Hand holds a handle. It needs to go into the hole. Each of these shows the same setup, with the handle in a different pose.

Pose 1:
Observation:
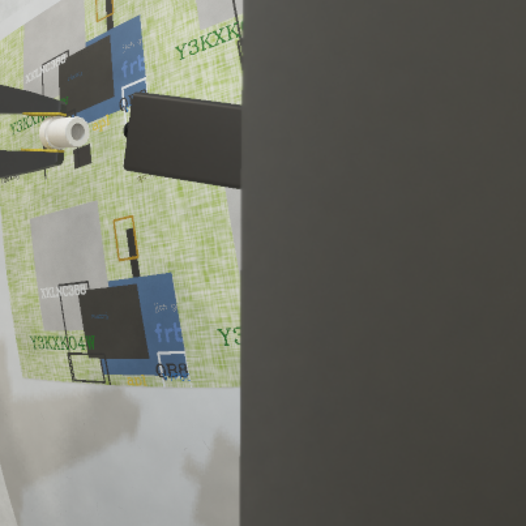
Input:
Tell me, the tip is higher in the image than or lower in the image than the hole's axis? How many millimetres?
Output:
lower, 0.1 mm
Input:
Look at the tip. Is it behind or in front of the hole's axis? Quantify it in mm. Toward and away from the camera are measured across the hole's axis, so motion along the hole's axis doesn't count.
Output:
in front, 2.9 mm
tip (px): x=129, y=130
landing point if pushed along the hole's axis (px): x=73, y=132
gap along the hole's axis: 43.5 mm

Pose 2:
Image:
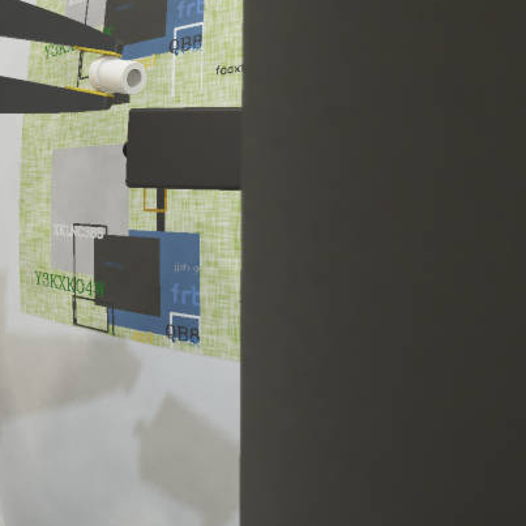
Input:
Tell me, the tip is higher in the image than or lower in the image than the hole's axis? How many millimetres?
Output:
lower, 30.9 mm
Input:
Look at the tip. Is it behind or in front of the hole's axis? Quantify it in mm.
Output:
in front, 1.5 mm
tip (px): x=128, y=149
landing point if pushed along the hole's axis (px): x=115, y=144
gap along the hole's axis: 10.1 mm

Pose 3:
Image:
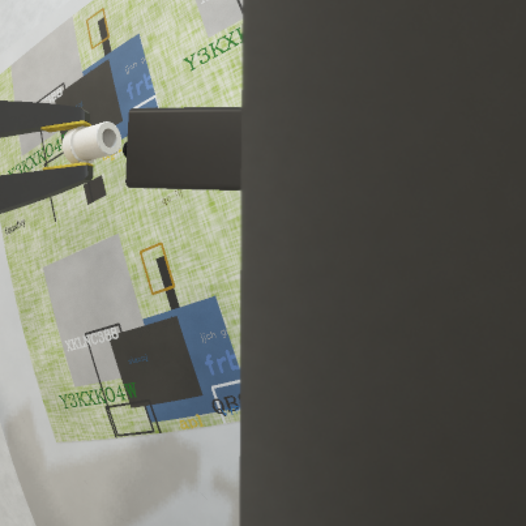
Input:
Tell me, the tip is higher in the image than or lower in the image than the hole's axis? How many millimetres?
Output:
lower, 7.0 mm
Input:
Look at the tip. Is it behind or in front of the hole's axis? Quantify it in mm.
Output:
0.0 mm
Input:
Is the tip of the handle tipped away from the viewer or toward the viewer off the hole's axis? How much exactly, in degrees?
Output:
away, 4.9°
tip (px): x=128, y=149
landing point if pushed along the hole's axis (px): x=113, y=153
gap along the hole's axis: 10.2 mm

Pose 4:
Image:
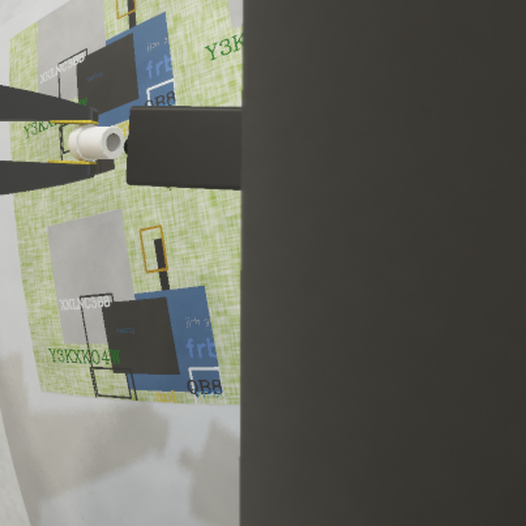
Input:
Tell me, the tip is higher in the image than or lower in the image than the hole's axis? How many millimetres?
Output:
lower, 1.7 mm
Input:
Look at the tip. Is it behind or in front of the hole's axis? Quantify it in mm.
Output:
in front, 1.9 mm
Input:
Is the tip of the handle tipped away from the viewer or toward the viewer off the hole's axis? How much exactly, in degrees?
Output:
away, 0.3°
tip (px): x=130, y=146
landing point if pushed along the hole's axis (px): x=110, y=146
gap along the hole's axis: 13.8 mm

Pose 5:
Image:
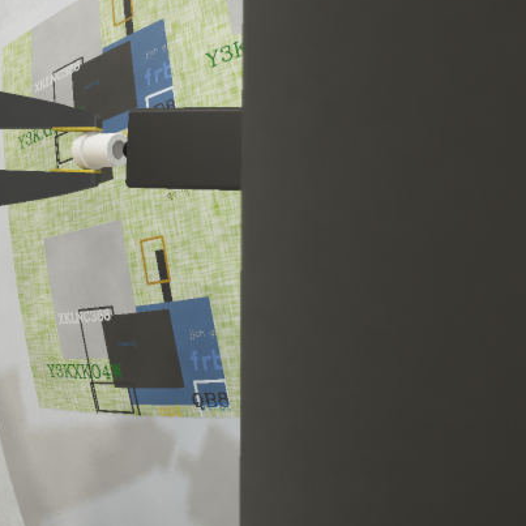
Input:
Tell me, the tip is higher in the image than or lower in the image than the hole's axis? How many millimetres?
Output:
higher, 0.1 mm
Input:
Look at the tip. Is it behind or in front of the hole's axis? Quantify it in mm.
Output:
0.0 mm
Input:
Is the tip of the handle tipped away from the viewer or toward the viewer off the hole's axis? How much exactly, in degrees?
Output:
away, 1.4°
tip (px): x=128, y=149
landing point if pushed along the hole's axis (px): x=119, y=149
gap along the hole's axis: 6.2 mm
